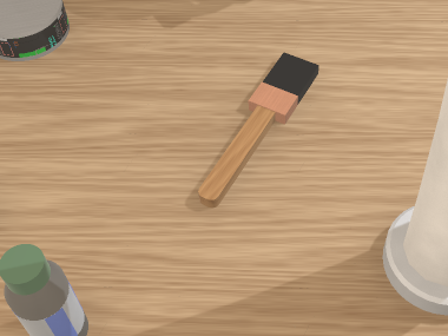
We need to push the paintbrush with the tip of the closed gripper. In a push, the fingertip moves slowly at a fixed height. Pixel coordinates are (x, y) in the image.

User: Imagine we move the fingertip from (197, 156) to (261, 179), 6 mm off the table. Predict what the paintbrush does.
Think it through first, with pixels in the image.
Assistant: In the image, it goes mostly right.
The center of mass is at (264, 115).
The push's line passes below the center of mass.
Pushing right, below the center of mass, turns it counterclockwise.
Answer: It slides, and turns counterclockwise by about 30° (seen from above).
